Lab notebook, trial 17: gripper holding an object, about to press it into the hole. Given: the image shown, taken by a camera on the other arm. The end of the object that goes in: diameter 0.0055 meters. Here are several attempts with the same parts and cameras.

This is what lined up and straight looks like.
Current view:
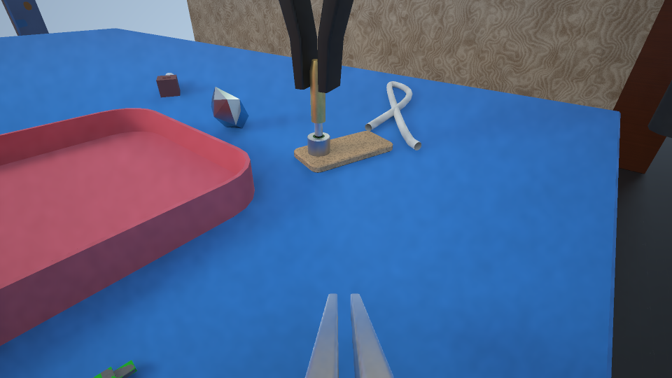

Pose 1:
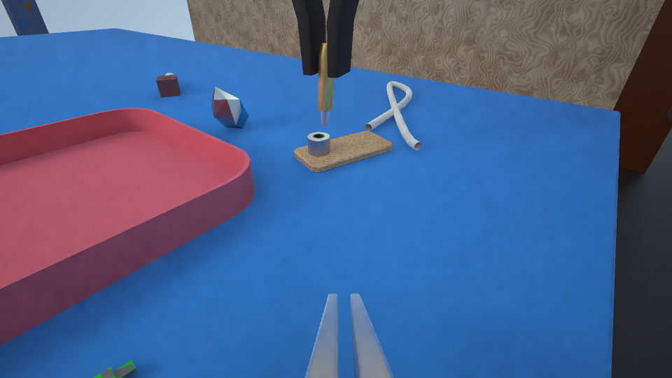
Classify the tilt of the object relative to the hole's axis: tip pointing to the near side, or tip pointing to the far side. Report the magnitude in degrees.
1° to the far side

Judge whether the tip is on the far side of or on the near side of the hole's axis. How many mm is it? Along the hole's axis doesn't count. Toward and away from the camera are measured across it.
4.9 mm to the near side

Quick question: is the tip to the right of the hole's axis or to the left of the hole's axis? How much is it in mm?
4.3 mm right

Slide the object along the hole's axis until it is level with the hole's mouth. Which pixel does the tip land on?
(325, 138)

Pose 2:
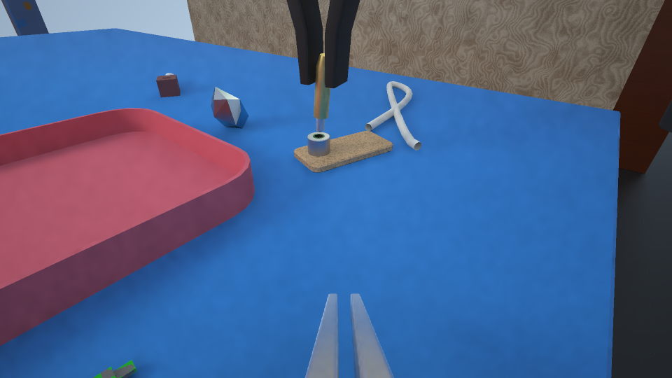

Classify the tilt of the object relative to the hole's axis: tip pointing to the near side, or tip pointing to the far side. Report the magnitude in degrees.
6° to the far side

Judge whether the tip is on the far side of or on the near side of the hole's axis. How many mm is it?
1.9 mm to the near side

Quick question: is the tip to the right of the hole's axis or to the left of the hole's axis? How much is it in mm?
0.8 mm right

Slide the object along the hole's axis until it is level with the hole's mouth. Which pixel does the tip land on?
(319, 137)

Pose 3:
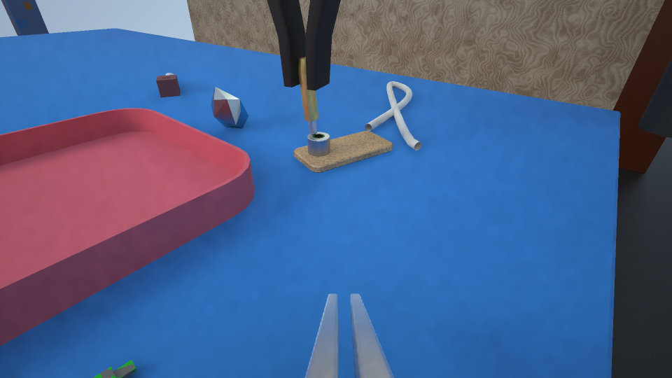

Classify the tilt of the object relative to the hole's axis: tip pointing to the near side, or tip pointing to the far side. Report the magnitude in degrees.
3° to the near side

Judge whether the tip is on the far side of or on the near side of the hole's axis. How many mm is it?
1.8 mm to the far side

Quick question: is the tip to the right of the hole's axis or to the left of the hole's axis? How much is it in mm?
3.6 mm left

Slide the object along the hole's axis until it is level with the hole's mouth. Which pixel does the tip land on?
(313, 135)

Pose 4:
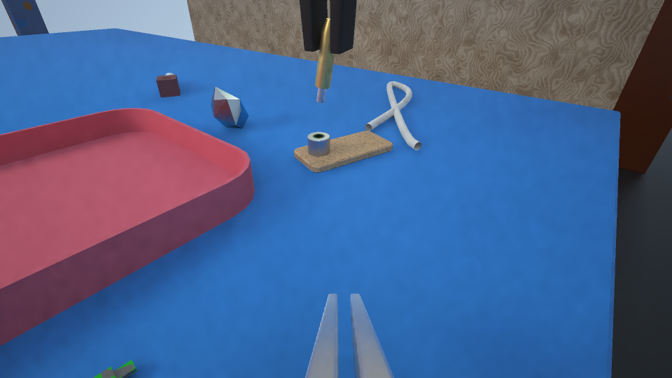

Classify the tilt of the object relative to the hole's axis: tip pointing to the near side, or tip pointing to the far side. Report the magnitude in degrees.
4° to the far side

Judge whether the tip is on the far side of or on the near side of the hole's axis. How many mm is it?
2.3 mm to the far side

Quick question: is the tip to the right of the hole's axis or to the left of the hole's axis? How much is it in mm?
1.5 mm right

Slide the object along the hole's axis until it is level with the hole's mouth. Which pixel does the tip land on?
(320, 134)

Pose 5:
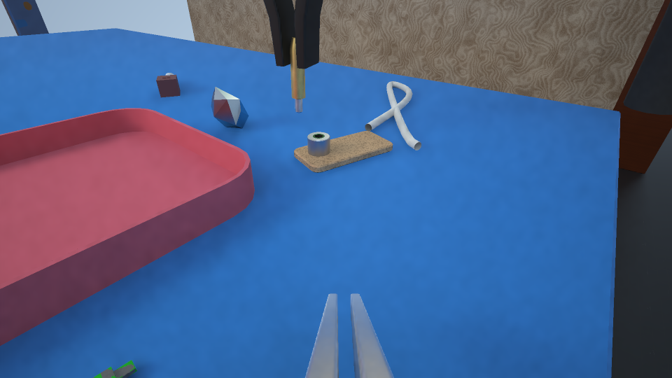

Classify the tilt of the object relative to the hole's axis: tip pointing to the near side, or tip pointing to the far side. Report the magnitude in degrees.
2° to the near side

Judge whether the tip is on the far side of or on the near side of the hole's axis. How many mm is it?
23.1 mm to the far side

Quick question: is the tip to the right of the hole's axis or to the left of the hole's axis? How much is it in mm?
13.4 mm left

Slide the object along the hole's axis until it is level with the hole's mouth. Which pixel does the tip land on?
(299, 124)

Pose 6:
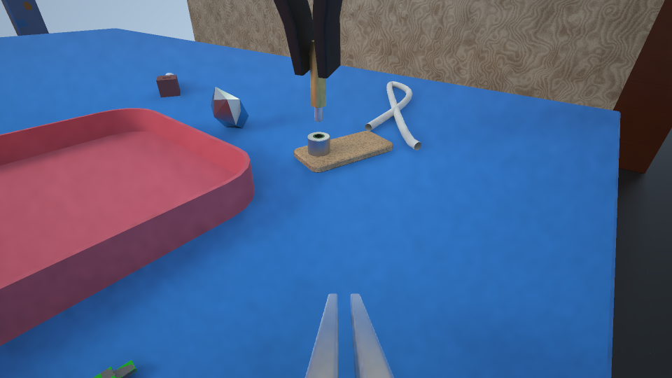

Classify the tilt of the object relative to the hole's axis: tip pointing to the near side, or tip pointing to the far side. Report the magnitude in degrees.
0°

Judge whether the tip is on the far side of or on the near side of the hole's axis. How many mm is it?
0.1 mm to the near side

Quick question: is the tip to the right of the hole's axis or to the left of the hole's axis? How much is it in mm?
0.1 mm right

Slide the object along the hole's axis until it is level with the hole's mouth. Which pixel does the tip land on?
(318, 136)

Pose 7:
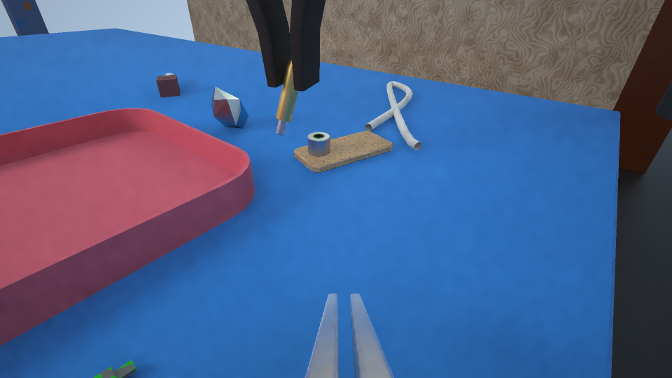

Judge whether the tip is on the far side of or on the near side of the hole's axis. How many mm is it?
11.3 mm to the near side

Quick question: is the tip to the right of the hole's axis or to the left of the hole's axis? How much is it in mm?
25.9 mm left

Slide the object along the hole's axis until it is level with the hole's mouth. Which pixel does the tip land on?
(280, 144)
